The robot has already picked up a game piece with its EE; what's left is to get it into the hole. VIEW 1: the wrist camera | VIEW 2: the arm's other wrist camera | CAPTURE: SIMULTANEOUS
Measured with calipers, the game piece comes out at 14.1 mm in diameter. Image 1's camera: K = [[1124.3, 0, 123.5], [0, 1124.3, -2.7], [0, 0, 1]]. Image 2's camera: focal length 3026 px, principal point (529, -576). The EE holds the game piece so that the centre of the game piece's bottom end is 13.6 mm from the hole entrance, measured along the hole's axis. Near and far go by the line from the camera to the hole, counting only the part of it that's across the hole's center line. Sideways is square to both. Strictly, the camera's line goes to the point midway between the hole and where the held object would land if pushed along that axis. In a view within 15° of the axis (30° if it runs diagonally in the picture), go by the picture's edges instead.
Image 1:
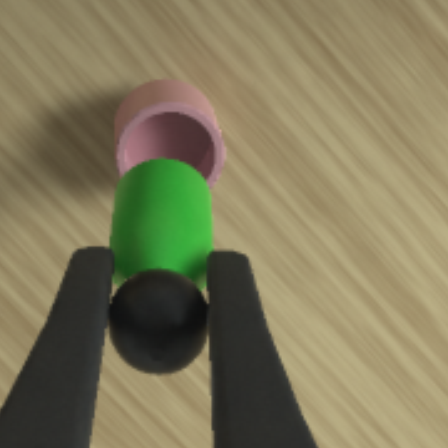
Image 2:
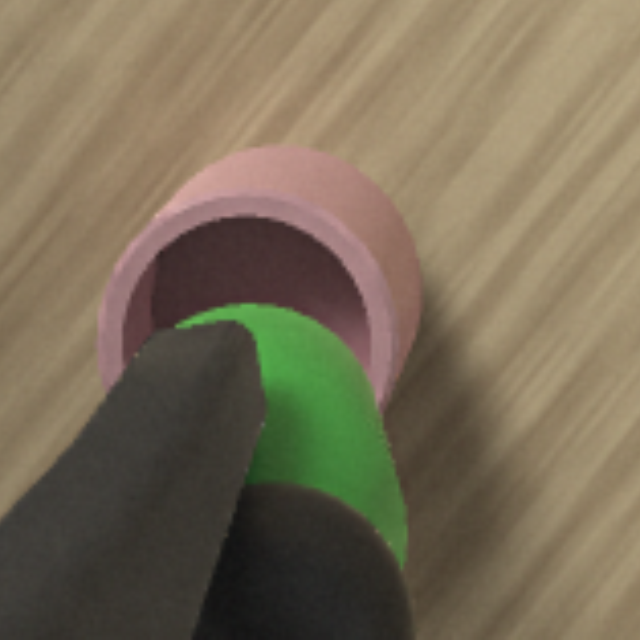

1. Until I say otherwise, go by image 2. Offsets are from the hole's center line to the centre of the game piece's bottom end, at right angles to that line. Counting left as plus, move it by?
2.6 mm
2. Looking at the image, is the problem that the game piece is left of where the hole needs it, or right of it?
It's right of it.
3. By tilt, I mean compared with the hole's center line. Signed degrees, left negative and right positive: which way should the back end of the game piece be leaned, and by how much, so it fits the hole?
-11°
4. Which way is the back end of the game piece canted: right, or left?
It's canted right.
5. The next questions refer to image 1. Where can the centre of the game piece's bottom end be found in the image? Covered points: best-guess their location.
(162, 199)
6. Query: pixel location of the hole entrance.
(170, 155)
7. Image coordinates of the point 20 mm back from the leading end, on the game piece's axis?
(159, 282)
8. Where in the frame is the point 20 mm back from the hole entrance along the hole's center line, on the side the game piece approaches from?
(178, 203)
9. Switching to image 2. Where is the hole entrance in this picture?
(246, 344)
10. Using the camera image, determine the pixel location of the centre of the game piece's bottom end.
(245, 438)
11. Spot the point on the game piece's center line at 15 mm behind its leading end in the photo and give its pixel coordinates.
(257, 536)
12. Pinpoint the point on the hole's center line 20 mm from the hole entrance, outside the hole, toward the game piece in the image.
(183, 441)
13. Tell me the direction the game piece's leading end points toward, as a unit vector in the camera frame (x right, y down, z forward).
[-0.13, 0.02, 0.99]
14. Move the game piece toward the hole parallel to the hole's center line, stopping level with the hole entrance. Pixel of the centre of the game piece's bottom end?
(283, 372)
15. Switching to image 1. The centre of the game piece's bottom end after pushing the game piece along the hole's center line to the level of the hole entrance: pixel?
(158, 167)
